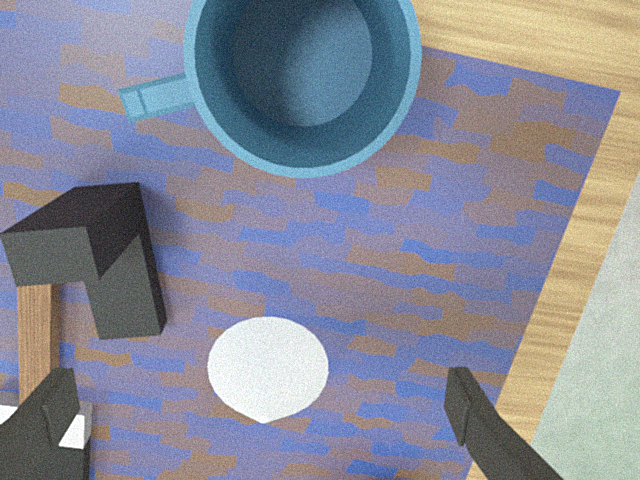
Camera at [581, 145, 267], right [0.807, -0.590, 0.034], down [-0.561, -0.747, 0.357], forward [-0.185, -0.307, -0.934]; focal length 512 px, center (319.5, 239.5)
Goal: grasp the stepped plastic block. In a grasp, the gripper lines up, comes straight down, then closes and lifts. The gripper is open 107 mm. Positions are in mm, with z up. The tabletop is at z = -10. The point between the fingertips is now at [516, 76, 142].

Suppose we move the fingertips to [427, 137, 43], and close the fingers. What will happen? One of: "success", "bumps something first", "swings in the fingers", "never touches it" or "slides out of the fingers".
success

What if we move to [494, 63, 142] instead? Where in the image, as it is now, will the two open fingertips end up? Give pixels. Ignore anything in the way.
[57, 453] and [407, 450]
